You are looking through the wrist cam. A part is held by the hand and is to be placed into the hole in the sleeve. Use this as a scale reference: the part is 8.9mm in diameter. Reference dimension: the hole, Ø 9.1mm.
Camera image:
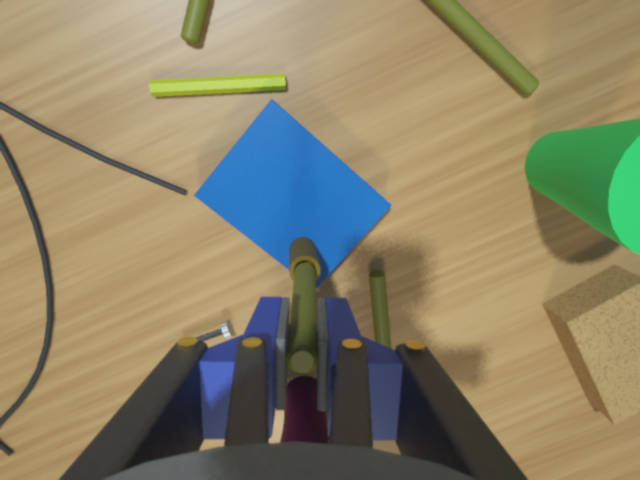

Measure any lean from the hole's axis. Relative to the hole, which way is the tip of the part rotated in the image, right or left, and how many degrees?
Right, 3 degrees
